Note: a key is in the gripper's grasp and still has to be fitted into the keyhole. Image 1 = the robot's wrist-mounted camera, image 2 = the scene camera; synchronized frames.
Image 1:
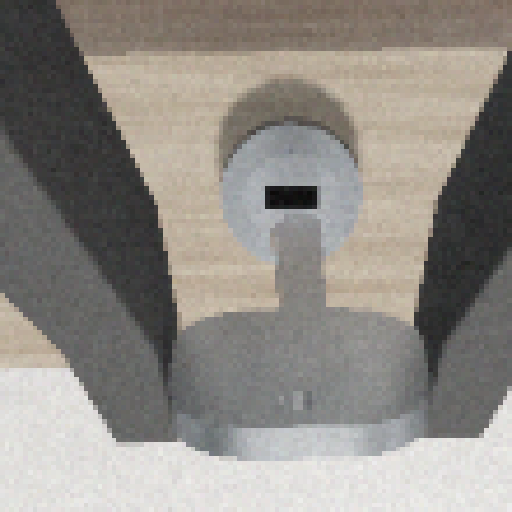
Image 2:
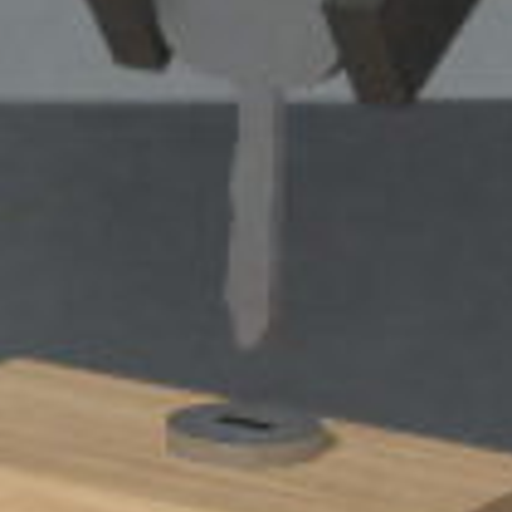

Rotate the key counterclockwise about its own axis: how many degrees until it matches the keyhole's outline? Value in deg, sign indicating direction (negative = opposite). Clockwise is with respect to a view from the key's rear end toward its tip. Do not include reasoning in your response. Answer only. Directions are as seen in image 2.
0.0
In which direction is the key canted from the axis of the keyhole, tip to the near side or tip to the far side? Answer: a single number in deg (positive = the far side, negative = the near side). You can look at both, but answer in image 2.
0.0
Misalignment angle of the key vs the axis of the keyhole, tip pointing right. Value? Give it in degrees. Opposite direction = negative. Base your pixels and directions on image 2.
0.0
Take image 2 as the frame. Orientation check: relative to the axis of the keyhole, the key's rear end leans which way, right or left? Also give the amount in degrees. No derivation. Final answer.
0.0°
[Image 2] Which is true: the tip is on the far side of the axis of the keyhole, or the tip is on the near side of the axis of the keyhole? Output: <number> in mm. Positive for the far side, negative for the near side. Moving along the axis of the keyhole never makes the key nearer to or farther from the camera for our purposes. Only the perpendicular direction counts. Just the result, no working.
0.2
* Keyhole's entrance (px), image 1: x=291, y=197
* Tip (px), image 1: x=293, y=221
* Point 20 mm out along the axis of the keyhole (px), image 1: x=293, y=255
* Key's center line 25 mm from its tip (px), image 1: x=296, y=301
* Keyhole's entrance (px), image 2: x=244, y=423
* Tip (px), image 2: x=249, y=345
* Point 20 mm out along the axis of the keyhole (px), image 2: x=248, y=257
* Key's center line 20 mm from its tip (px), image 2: x=253, y=176
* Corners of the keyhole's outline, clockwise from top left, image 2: x=211, y=420, x=225, y=415, x=277, y=425, x=263, y=431
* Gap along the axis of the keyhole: 9.4 mm
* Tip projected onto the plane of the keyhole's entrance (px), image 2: x=247, y=422
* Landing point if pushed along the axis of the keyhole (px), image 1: x=292, y=195
